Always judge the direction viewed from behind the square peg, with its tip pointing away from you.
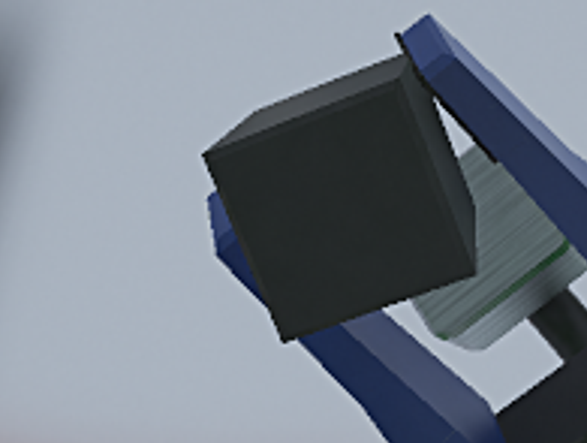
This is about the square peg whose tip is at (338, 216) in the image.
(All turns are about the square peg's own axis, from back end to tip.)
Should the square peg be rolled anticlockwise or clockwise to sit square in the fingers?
clockwise

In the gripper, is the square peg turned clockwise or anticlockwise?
anticlockwise
